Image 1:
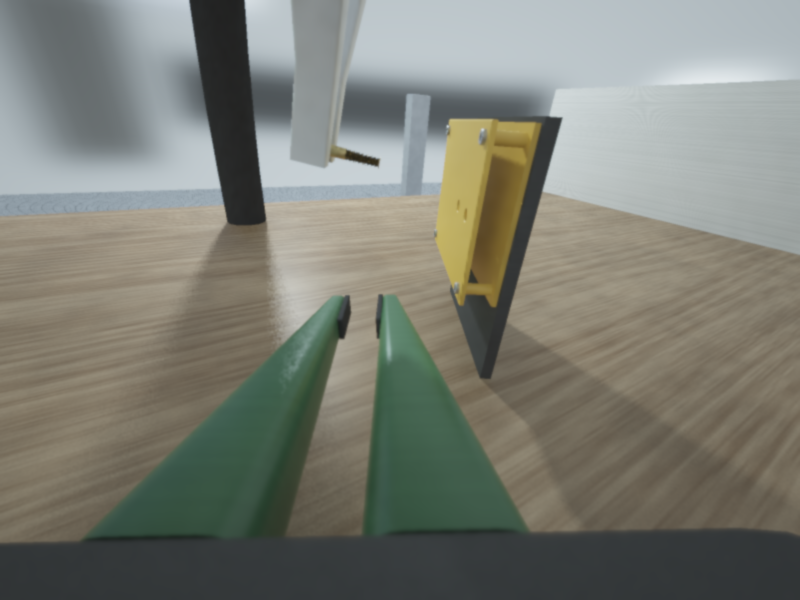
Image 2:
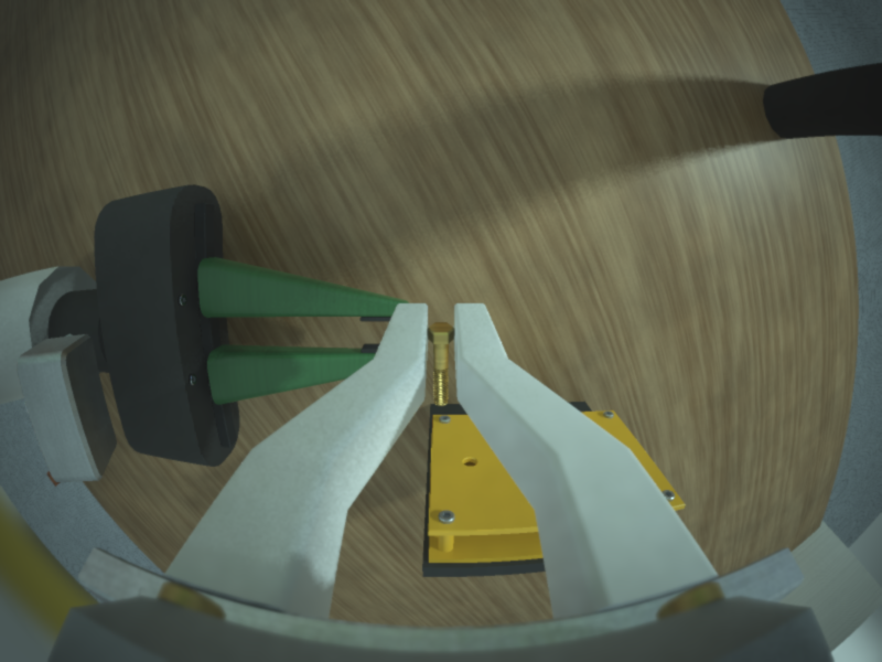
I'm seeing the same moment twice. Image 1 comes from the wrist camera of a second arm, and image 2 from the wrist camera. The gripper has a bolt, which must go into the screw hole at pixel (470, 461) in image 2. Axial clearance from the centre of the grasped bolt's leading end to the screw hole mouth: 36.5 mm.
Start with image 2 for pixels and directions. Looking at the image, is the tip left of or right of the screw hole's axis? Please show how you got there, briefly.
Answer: Tip at (441, 401), screw hole at (470, 461)
Gap along the axis ≈ 36.5 mm
Pushed straight in, it lands at (440, 496)
Its miss has a component of 28.7 px left
Scale that way ≈ 2.83 px/mm
Offset = 28.7 / 2.83 = 10.1 mm
Answer: left
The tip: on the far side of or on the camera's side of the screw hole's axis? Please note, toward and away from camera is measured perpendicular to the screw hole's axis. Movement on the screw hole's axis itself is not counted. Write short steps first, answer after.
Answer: Image 2: tip at (441, 401), screw hole at (470, 461)
Image 1: tip at (379, 163), screw hole at (465, 215)
Let g be the gap along the axis, d the offset away from image 2's camera, and s the offset to the right in image 2
s ≈ -10.2 mm
In image 2 it looks 16.5 mm out along the axis: 0.79 g + 0.61 d + 0.03 s = 16.5
In image 1 it looks -16.0 mm across the axis (down is positive): 0.95 d - 0.3 s = -16.0
Solving: g = 36.8 mm, d = -20.1 mm
Answer: camera's side
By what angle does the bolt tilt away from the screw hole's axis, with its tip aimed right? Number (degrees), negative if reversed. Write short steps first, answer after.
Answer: Tip at (441, 401)
20 mm back along its center line: (441, 340)
If it were straight, that would be at (441, 334)
The difference has a component of 0.2 px right
At about 3.84 px/mm, that's 0.2 / 3.84 = 0.1 mm
Its rear end leans asin(0.1 / 20) = 0° that way
Answer: 0
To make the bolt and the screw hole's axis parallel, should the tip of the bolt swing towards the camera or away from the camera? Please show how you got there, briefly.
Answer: If it were straight, the bolt would be seen about 61° from end-on
It's seen about 51° from end-on
Its rear end leans 61 - 51 = 10° towards the camera, so its tip points away from the camera
Answer: towards
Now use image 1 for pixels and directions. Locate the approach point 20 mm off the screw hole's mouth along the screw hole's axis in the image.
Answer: (418, 212)
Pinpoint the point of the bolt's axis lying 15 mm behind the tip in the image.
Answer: (337, 152)
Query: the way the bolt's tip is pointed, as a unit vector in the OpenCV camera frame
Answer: [0.97, 0.20, 0.15]
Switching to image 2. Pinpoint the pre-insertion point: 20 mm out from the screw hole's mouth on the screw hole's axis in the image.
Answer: (472, 416)
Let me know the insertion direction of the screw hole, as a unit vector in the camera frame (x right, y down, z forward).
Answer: [-0.01, 0.95, 0.30]
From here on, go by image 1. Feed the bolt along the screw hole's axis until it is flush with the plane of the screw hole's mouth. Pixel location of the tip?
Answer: (480, 170)
